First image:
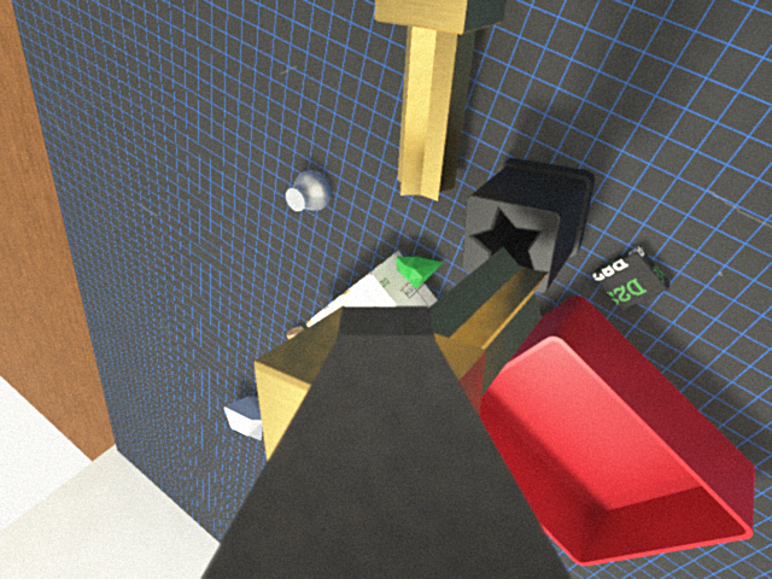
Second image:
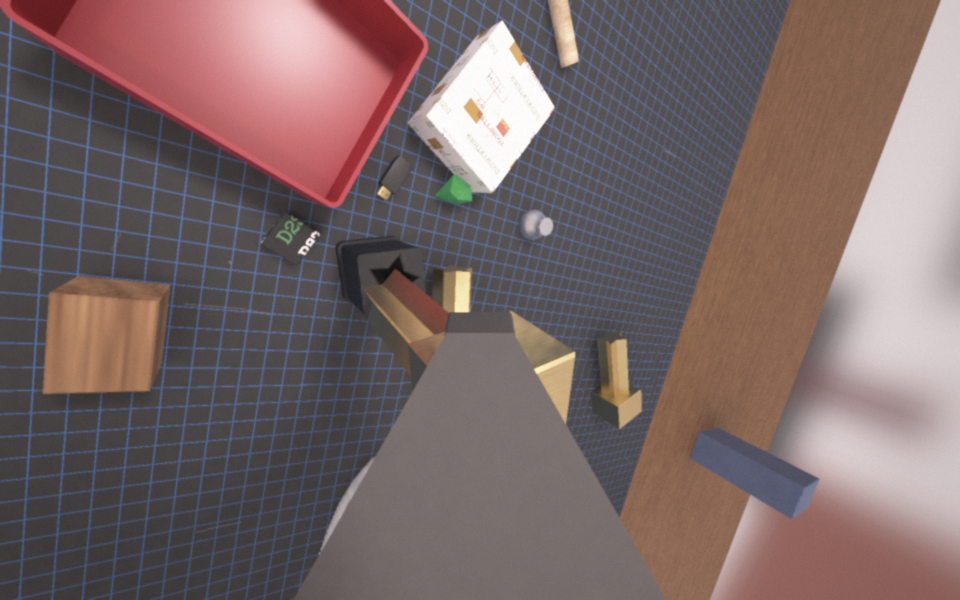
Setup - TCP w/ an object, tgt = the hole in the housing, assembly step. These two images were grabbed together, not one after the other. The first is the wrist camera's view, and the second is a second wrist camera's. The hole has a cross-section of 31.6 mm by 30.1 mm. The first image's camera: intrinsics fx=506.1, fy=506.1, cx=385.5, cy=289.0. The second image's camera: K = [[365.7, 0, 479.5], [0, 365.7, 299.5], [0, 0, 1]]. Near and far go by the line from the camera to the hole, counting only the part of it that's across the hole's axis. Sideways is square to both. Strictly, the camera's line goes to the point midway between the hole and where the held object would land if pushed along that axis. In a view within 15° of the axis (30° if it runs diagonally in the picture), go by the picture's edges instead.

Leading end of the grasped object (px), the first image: (511, 286)
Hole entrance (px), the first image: (506, 245)
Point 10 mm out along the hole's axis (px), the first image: (497, 254)
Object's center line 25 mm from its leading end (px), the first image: (486, 312)
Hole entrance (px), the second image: (394, 282)
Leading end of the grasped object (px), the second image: (389, 298)
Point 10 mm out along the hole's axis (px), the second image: (400, 285)
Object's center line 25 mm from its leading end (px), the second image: (407, 316)
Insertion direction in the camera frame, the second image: [-0.54, -0.25, 0.81]
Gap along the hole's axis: 31 mm
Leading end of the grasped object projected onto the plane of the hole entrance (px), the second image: (372, 285)
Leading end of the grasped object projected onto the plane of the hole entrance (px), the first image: (537, 253)
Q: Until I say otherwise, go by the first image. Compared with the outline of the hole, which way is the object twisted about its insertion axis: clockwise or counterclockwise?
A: It's twisted counterclockwise.
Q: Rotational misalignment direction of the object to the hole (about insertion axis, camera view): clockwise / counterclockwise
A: counterclockwise
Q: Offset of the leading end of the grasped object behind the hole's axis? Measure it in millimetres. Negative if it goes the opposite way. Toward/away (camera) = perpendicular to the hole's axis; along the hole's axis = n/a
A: -6
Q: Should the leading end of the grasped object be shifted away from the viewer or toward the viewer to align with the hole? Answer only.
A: Away
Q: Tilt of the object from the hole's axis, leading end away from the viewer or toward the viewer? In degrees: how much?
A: Away, 6.0°
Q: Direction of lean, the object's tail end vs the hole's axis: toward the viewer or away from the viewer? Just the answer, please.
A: Toward
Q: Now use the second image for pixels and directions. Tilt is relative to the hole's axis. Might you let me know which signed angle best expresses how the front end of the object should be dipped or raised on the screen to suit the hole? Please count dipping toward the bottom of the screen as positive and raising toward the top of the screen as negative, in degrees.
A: +7.0°
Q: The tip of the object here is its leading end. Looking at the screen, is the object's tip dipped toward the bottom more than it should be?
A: No
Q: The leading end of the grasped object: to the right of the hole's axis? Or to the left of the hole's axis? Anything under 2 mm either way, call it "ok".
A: Left
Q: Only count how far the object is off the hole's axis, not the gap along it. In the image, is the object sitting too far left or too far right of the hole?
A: Left
